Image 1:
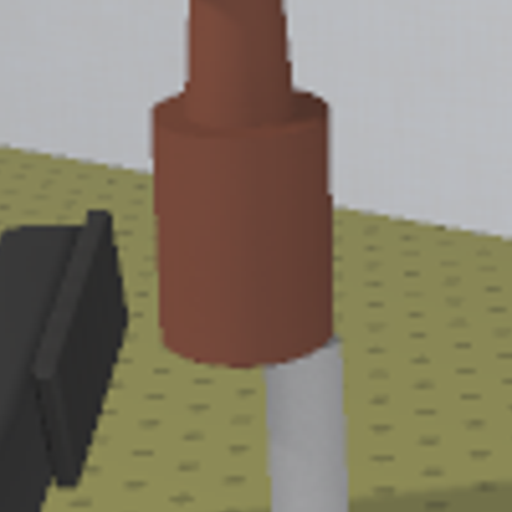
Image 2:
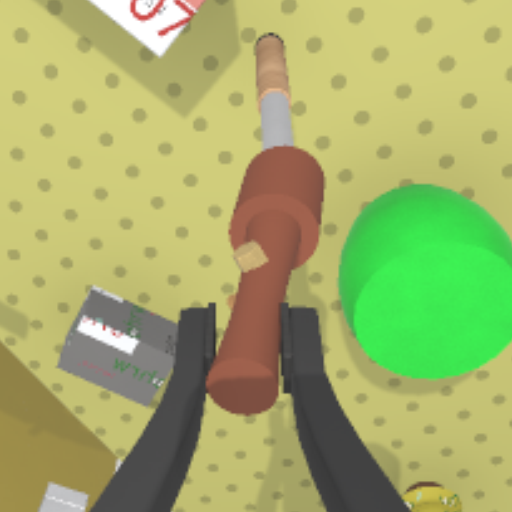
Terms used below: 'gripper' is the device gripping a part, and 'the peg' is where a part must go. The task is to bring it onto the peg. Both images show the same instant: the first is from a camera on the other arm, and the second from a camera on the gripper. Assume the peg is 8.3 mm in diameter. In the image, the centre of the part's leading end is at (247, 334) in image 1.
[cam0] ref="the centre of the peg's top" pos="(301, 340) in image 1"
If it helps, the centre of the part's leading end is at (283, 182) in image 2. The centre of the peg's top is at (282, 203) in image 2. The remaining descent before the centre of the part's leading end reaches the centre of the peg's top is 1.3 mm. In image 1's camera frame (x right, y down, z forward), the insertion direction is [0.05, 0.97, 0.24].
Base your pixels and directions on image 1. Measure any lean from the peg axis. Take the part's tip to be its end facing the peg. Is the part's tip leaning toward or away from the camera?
It's leaning away from the camera.

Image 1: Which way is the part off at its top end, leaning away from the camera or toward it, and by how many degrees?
Toward the camera, 7°

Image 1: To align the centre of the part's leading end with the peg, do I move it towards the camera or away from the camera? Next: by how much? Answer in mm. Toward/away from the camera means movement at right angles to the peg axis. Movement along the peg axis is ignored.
away, 0.9 mm

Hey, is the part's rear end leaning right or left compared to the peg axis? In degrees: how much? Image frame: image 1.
right, 1°

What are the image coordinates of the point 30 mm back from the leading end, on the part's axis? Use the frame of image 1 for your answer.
(238, 62)

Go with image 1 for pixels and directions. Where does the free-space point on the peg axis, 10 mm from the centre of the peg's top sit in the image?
(297, 249)

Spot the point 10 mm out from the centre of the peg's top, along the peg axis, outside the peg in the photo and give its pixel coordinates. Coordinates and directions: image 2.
(284, 223)

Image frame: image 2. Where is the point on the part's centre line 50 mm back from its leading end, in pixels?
(259, 301)

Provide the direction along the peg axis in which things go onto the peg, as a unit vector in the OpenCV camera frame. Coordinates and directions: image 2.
[0.12, -0.56, 0.82]

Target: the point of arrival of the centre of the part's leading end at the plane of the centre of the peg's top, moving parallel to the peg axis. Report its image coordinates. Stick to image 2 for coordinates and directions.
(283, 180)

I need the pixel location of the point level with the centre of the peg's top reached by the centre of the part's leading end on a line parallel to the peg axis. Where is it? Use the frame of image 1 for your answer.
(247, 345)

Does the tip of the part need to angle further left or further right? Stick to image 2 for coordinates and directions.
Further left
